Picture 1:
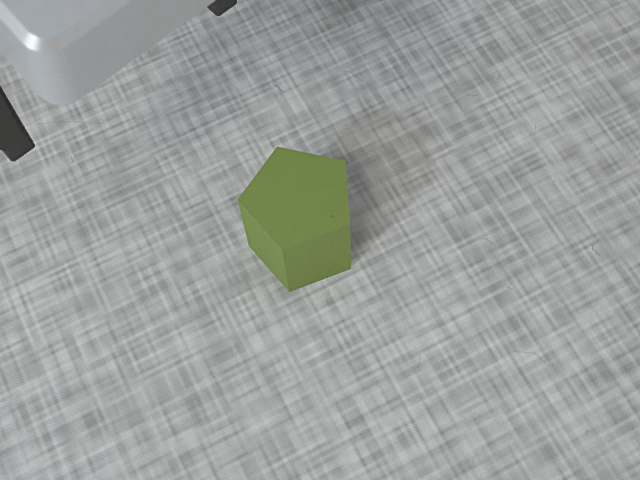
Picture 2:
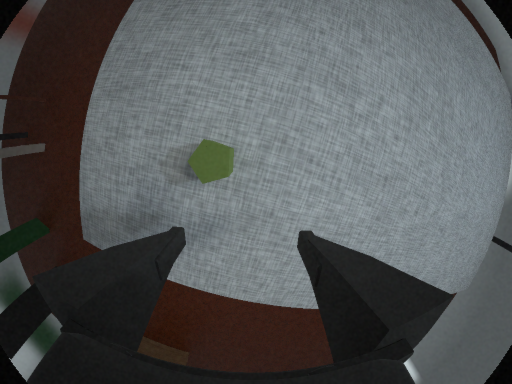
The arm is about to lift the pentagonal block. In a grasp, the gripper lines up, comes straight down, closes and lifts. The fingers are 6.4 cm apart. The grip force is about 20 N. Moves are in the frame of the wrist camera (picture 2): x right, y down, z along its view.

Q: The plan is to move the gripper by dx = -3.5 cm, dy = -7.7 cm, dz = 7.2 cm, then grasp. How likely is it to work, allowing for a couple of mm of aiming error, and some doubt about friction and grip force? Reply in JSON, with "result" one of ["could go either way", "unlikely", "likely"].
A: {"result": "could go either way"}

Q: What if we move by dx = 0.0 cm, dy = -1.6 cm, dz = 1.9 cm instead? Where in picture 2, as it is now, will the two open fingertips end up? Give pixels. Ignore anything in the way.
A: [195, 206] and [291, 209]

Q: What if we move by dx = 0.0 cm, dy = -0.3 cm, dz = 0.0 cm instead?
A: [185, 231] and [298, 234]
